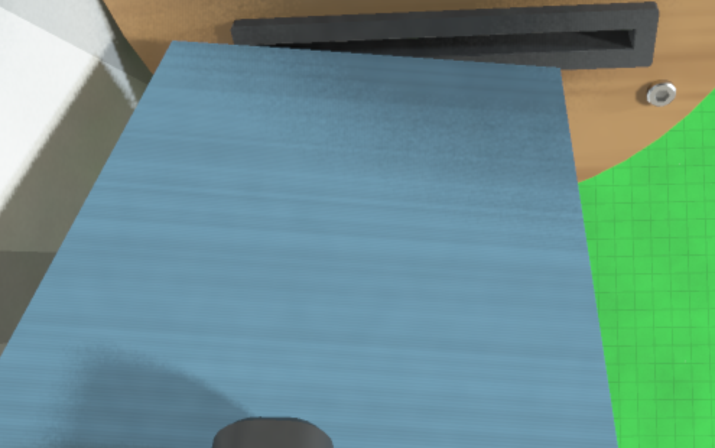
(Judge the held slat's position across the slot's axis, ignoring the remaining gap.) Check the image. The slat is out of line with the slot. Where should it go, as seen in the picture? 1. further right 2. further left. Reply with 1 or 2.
1

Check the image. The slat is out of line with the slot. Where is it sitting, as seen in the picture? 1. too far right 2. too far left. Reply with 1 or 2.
2

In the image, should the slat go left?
No

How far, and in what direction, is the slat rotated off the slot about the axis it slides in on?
7 degrees clockwise

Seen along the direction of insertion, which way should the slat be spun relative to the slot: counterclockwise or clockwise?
It should be spun counterclockwise.

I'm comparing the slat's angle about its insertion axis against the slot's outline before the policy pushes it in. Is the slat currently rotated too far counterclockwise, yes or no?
No.
